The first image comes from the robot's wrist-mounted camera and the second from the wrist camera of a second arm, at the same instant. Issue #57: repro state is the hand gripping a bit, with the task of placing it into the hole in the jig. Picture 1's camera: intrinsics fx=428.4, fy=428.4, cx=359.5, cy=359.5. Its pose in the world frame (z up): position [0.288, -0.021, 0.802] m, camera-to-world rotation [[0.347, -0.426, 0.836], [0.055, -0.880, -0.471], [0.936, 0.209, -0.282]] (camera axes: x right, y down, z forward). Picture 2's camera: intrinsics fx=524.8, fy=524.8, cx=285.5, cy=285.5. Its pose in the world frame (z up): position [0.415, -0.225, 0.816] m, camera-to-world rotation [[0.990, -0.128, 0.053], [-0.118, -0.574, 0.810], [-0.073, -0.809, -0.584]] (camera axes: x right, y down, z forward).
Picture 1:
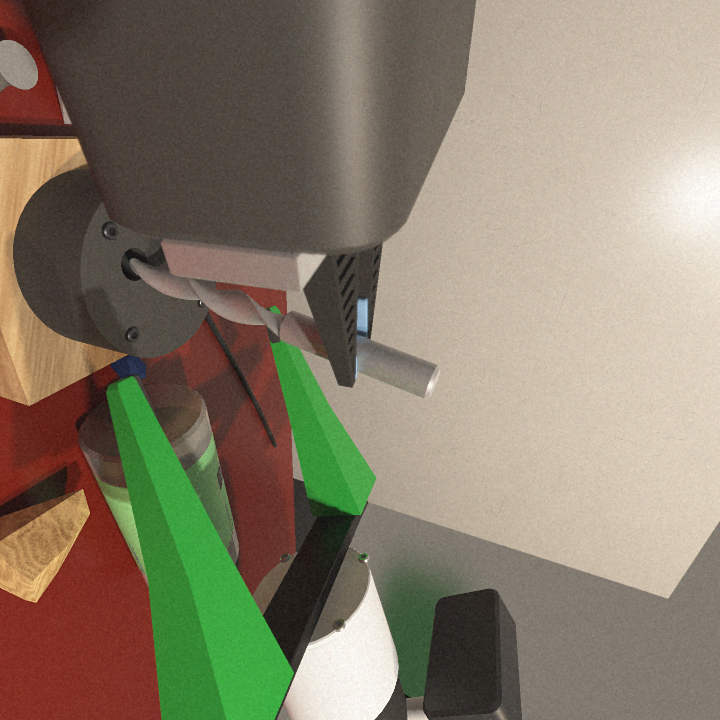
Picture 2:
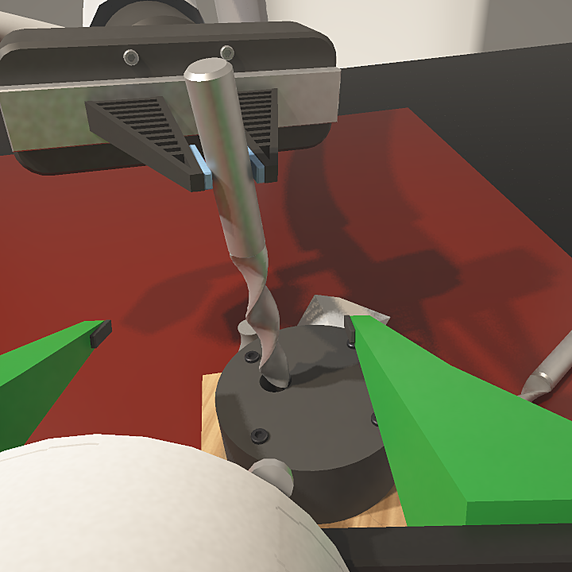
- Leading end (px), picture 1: (139, 268)
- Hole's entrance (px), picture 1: (134, 264)
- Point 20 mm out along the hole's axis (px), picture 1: (175, 272)
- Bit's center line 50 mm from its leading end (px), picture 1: (241, 308)
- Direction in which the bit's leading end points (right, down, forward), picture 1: [-0.90, -0.35, 0.27]
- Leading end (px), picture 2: (276, 379)
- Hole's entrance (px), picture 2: (275, 380)
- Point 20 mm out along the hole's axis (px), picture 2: (271, 343)
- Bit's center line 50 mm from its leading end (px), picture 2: (256, 291)
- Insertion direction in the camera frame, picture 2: [0.07, 0.81, 0.58]
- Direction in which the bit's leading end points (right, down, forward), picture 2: [0.12, 0.71, 0.69]
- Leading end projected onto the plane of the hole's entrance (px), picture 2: (276, 382)
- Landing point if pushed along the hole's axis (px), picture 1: (136, 267)
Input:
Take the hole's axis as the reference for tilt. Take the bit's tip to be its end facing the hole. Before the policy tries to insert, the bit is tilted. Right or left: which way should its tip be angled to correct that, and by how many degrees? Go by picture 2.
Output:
Left, 3 degrees
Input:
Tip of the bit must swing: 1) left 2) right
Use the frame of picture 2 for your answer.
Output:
1
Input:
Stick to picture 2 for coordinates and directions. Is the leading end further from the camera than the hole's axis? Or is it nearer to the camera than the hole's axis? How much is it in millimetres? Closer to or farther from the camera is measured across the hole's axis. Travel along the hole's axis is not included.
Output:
Nearer, 1.3 mm
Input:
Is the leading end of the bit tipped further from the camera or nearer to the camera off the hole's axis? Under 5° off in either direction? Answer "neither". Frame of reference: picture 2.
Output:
Further
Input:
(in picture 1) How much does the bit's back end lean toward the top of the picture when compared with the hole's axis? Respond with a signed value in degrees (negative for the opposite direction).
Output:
-9
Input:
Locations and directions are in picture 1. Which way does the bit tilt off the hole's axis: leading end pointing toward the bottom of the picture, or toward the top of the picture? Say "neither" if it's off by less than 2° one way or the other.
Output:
Up
